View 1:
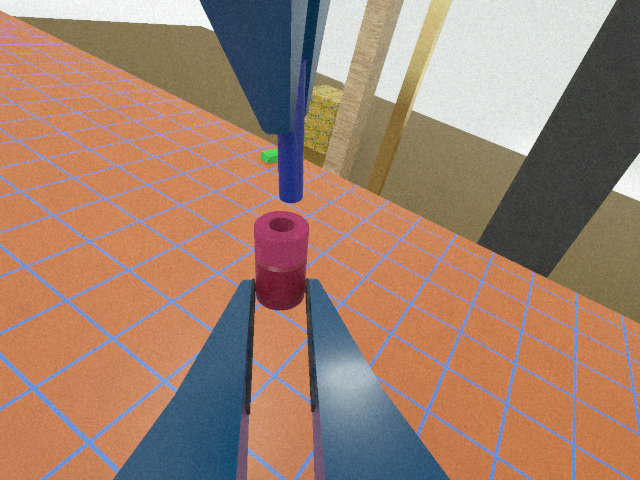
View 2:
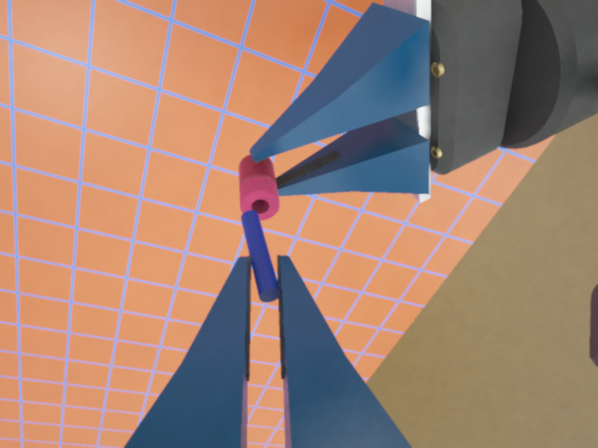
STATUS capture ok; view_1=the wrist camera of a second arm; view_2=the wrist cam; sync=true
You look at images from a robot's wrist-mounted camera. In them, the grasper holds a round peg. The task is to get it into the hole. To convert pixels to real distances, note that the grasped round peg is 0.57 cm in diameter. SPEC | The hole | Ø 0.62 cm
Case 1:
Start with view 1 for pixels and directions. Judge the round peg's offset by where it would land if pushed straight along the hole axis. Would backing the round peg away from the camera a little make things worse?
Yes

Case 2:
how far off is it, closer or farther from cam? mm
farther, 3.3 mm

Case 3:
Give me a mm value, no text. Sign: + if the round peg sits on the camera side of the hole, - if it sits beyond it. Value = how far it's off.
-3.3

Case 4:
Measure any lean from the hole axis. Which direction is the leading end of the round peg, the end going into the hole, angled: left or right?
right

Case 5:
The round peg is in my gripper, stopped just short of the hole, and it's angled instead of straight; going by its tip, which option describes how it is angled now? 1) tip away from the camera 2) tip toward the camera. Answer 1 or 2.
1

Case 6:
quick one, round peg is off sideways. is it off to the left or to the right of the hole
to the right

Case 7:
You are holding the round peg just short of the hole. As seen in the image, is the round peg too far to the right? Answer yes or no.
Yes
